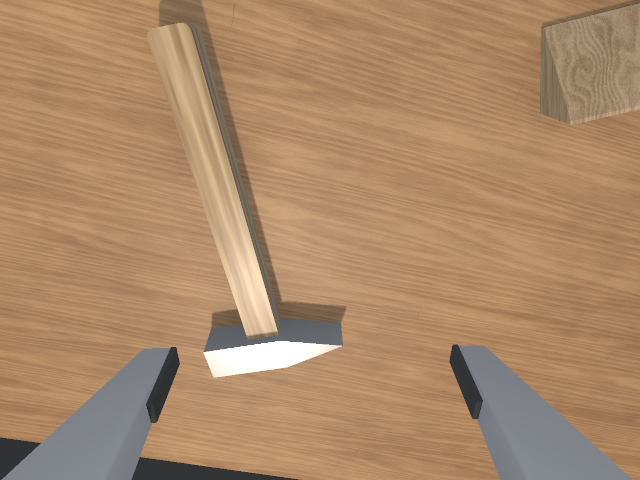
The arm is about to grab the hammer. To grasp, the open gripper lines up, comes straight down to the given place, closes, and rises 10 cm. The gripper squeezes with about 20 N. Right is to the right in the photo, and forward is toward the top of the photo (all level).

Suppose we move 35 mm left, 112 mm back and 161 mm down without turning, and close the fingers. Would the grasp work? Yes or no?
Yes

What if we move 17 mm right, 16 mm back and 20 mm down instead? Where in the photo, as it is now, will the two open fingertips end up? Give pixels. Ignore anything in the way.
[263, 348] and [478, 346]

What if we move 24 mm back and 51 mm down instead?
[228, 305] and [400, 304]
